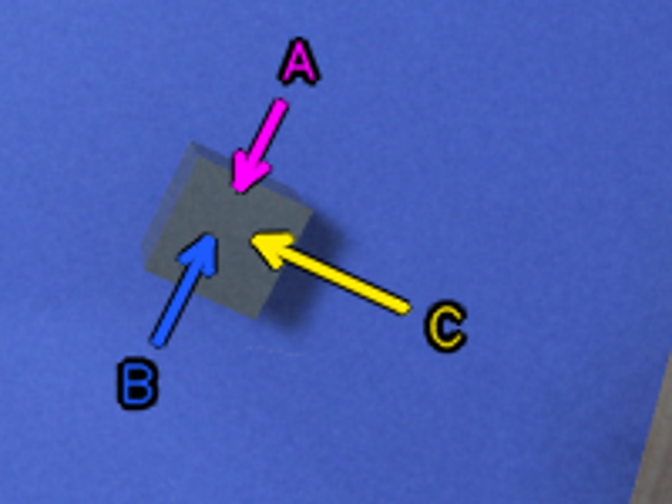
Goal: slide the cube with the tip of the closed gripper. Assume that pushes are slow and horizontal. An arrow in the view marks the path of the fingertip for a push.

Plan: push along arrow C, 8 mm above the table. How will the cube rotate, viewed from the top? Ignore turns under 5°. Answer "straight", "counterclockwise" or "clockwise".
straight

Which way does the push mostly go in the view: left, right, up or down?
left

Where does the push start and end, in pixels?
From (404, 308) to (258, 239)
